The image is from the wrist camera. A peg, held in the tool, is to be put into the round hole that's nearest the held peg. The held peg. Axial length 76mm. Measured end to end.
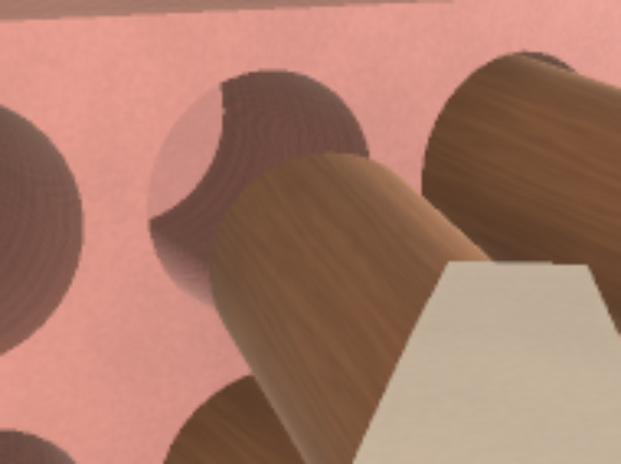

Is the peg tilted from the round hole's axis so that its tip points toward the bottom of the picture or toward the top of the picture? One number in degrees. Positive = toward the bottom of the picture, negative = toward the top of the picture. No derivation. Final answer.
-9
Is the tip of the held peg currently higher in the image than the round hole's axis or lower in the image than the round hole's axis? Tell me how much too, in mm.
3.0 mm lower
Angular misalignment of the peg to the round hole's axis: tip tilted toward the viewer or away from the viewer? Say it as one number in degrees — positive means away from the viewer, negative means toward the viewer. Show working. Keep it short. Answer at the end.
Tip at (321, 260)
20 mm back along its center line: (378, 331)
If it were straight, that would be at (427, 322)
The difference has a component of 33.6 px toward the viewer
At about 8.03 px/mm, that's 33.6 / 8.03 = 4.2 mm
Its back end leans asin(4.2 / 20) = 12° that way, so its tip points away from the viewer
Answer: 12
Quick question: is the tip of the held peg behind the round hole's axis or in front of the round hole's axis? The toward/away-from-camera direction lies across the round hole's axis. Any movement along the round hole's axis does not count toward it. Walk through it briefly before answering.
Tip at (321, 260), round hole at (265, 196)
Gap along the axis ≈ 5.4 mm
Pushed straight in, it lands at (295, 245)
Its miss has a component of 50.6 px away from the viewer
Scale that way ≈ 7.91 px/mm
Offset = 50.6 / 7.91 = 6.4 mm
Answer: behind
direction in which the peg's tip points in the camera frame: [-0.39, -0.43, 0.81]
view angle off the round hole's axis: 33°
